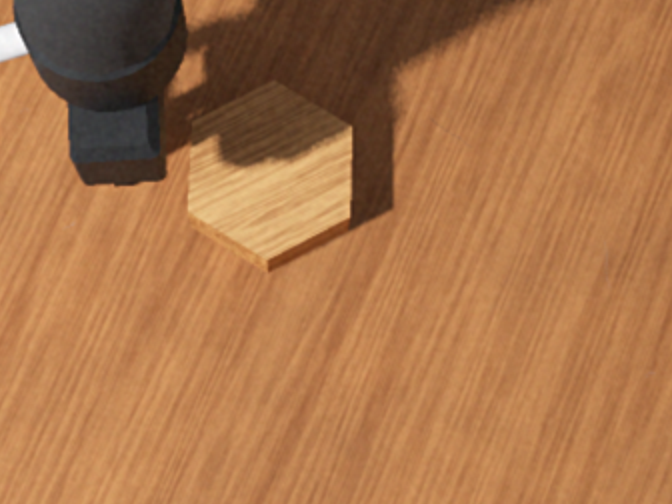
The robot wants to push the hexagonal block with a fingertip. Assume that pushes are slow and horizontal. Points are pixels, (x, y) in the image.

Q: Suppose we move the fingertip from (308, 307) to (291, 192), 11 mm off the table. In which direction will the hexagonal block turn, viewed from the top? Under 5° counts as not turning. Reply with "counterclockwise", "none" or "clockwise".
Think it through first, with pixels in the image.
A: In the image, it goes mostly up.
The center of mass is at (270, 177).
The push's line passes right of the center of mass.
Pushing up, right of the center of mass, turns it counterclockwise.
Answer: counterclockwise
